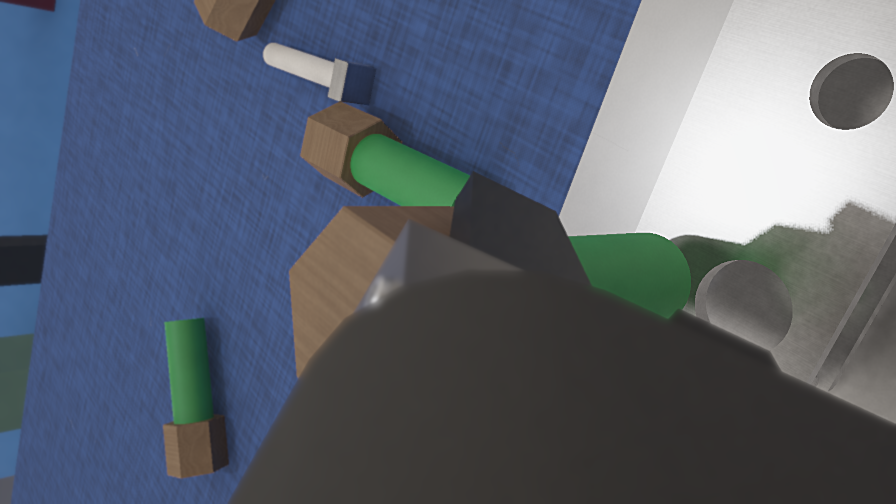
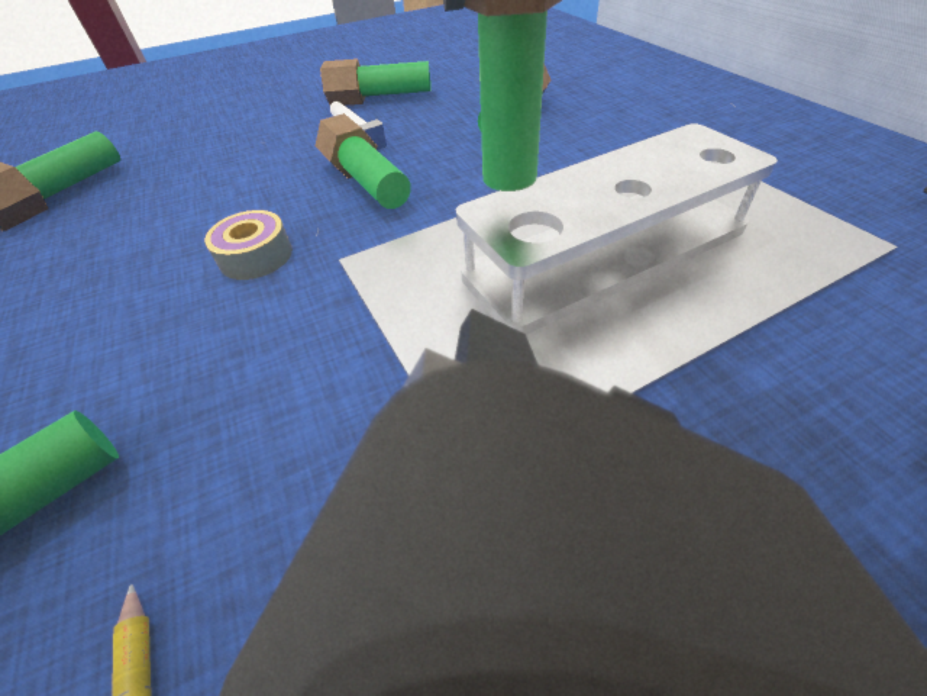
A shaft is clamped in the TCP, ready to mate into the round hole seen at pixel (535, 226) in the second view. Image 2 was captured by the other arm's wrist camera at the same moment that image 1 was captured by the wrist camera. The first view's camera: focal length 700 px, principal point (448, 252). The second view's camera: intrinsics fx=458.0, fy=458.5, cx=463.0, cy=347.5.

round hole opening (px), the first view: (741, 308)
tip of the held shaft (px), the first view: (645, 279)
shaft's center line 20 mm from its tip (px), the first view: (604, 285)
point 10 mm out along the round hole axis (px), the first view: (725, 312)
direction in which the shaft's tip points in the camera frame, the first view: [0.69, -0.04, 0.73]
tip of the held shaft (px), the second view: (509, 177)
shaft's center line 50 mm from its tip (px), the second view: (511, 50)
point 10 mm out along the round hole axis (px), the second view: (537, 206)
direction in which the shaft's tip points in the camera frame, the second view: [0.06, 0.66, 0.75]
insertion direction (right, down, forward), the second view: [0.06, 0.66, 0.75]
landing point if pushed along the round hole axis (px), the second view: (509, 206)
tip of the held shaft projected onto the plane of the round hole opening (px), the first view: (671, 275)
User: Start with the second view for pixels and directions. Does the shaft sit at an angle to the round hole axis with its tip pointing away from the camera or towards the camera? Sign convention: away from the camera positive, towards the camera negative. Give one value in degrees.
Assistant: 0
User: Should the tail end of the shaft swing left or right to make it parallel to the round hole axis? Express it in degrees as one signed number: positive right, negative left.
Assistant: 0
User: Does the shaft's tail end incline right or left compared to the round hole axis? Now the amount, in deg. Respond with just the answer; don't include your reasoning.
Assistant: 0°
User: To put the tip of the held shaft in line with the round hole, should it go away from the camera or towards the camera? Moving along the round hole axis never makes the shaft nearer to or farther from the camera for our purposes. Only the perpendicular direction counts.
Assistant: towards
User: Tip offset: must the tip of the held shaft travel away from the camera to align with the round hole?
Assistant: no
